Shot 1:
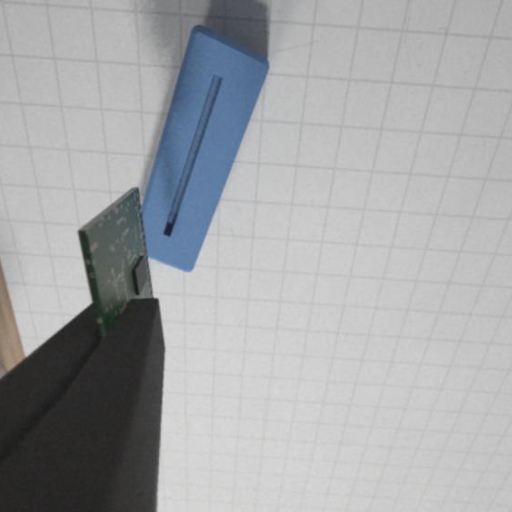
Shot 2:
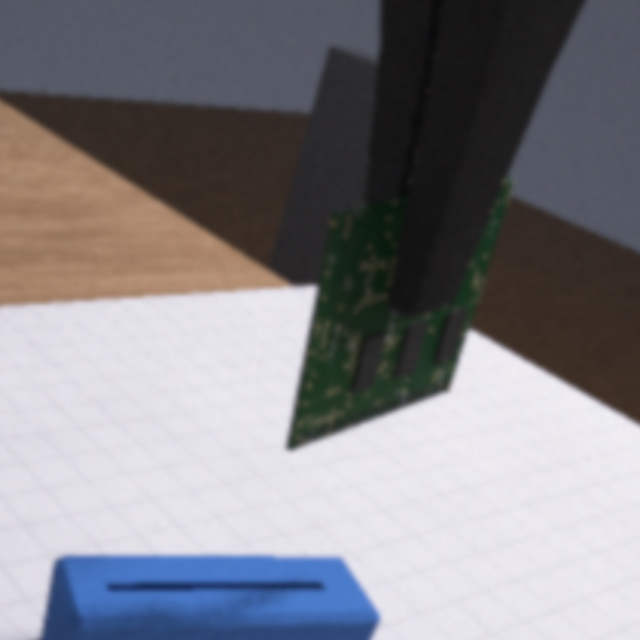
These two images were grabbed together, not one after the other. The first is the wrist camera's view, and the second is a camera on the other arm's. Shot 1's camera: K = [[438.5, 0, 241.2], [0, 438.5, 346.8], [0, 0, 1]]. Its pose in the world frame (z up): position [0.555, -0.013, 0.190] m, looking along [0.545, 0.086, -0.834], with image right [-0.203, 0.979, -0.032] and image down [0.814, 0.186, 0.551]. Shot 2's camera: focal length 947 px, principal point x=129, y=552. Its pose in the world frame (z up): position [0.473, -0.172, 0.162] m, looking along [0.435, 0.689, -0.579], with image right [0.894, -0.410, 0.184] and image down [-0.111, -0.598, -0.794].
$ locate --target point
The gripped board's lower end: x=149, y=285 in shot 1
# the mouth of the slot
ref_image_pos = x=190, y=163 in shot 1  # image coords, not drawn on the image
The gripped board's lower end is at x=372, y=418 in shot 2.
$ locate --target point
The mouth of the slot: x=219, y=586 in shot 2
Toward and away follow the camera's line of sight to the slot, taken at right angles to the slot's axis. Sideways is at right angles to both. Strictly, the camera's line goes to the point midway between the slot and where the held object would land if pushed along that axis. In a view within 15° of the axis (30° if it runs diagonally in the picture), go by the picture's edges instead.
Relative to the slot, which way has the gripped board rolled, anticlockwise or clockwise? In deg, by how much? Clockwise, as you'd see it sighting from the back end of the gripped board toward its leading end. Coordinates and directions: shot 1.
anticlockwise, 24 degrees

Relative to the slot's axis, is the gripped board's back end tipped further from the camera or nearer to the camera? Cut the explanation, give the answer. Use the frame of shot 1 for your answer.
nearer

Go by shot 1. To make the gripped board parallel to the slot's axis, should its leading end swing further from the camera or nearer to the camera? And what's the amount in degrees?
nearer, 6 degrees

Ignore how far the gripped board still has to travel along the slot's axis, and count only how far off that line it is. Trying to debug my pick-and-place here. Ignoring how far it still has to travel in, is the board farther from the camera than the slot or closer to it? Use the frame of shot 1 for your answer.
Farther
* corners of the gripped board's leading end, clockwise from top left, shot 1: x=133, y=190, x=139, y=189, x=162, y=363, x=157, y=363
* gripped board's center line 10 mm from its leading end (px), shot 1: x=143, y=297
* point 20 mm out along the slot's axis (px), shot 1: x=181, y=176
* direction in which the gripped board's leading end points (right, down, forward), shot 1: [-0.03, -0.47, 0.88]
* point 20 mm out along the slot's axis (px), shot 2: x=240, y=518
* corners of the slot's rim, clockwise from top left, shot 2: x=105, y=583, x=321, y=581, x=325, y=589, x=108, y=591
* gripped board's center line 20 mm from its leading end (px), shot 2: x=394, y=334
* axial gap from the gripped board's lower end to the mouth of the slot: 45.8 mm
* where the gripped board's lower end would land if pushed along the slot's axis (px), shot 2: x=312, y=579
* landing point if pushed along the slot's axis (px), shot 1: x=174, y=233

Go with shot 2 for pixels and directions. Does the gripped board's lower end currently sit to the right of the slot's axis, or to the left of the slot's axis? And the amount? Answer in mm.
right, 20.8 mm

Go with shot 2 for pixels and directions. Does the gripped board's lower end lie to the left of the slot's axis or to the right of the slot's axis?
right
